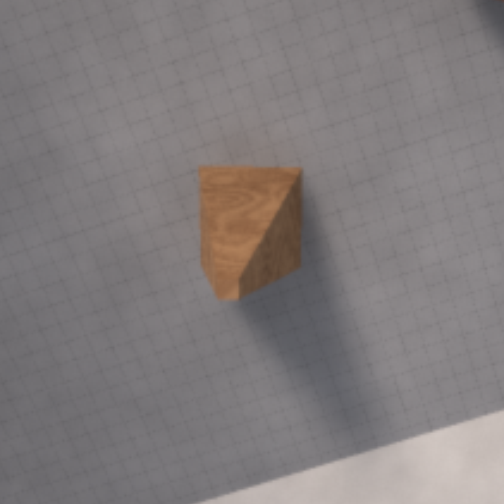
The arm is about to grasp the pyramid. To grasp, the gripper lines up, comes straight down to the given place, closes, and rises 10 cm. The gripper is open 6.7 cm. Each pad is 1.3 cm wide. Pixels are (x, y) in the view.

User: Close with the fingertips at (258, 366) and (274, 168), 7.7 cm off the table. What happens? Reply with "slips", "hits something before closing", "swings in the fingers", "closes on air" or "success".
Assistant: success
